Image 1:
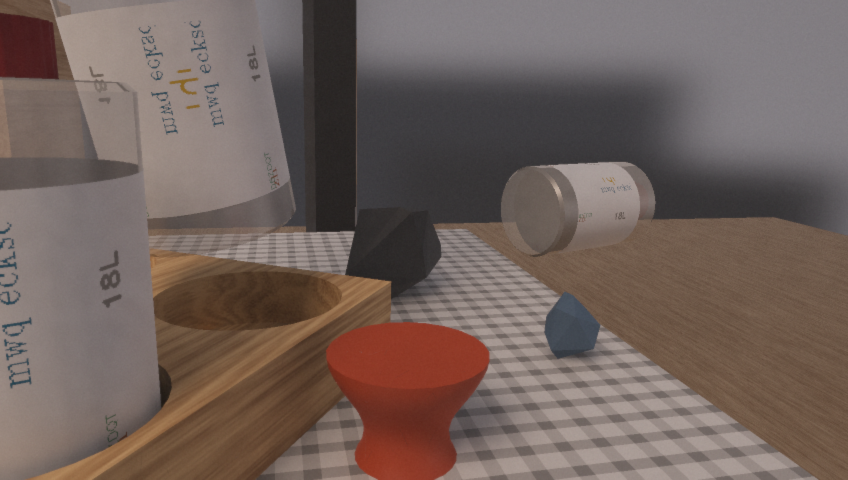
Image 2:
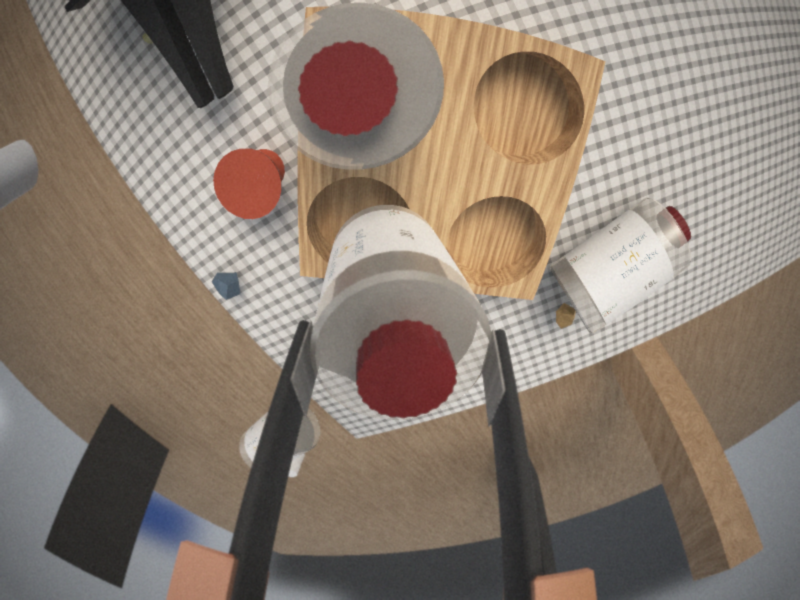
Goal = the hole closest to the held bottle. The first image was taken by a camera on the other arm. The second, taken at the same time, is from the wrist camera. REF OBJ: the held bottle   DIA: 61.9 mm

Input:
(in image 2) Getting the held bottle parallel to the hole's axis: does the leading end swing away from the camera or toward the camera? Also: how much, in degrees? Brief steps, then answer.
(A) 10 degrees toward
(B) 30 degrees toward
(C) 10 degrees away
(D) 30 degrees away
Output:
Leading end at (385, 256)
50 mm back along its center line: (392, 295)
If it were straight, that would be at (380, 311)
The difference has a component of 15.7 px toward the camera
At about 1.77 px/mm, that's 15.7 / 1.77 = 8.9 mm
Its tail end leans asin(8.9 / 50) = 10° that way, so its leading end points away from the camera
Final answer: A
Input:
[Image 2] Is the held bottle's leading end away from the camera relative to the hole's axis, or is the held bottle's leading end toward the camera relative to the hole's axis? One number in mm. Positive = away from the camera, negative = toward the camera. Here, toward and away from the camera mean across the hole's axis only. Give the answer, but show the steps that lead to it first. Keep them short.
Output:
Image 2: leading end at (385, 256), hole at (359, 228)
Image 1: leading end at (214, 227), hole at (249, 296)
Let g be the gap along the axis, d the offset away from image 2's camera, and s the offset to the right in image 2
s ≈ 18.7 mm
In image 2 it looks 11.9 mm out along the axis: 0.44 g + 0.9 d - 0.09 s = 11.9
In image 1 it looks 26.8 mm out along the axis: 0.95 g + 0.23 d + 0.2 s = 26.8
Solving: g = 23.4 mm, d = 3.7 mm
Final answer: 3.7
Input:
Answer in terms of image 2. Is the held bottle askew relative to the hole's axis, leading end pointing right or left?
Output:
Left
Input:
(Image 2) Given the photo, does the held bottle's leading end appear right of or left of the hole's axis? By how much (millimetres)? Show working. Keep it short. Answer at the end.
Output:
Leading end at (385, 256), hole at (359, 228)
Gap along the axis ≈ 23.3 mm
Pushed straight in, it lands at (387, 238)
Its miss has a component of 29.7 px right
Scale that way ≈ 1.59 px/mm
Offset = 29.7 / 1.59 = 18.7 mm
Final answer: 18.7 mm right
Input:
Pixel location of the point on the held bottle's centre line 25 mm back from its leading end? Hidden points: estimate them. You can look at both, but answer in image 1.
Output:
(198, 162)
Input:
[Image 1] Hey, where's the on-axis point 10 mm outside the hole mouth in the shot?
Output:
(248, 270)
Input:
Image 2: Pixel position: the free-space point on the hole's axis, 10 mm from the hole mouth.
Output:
(357, 235)
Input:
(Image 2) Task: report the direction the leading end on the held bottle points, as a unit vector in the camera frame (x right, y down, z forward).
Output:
[-0.09, -0.46, 0.88]
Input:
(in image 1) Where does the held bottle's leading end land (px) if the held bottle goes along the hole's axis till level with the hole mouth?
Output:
(217, 286)
